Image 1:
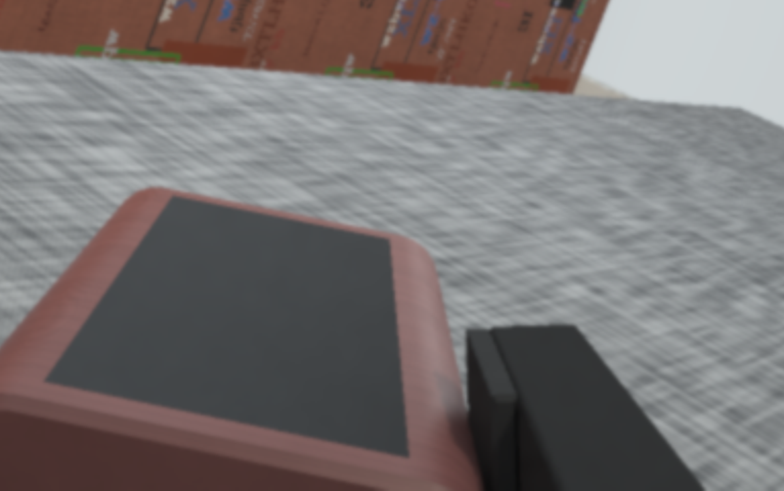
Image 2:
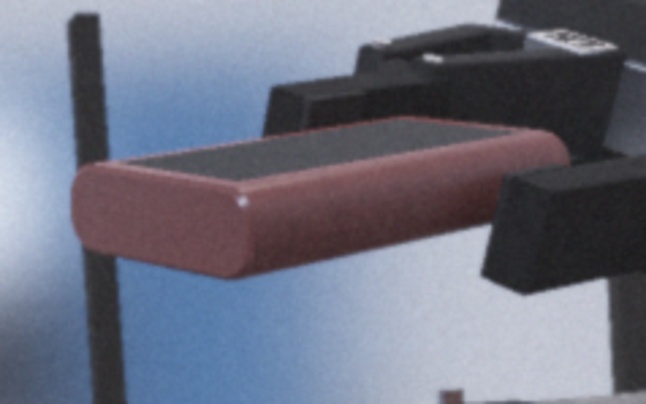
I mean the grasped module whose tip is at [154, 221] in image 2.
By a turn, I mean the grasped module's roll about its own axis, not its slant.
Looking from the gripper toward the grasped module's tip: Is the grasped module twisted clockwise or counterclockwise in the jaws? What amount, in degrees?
clockwise, 12 deg

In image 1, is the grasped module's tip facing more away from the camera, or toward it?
away
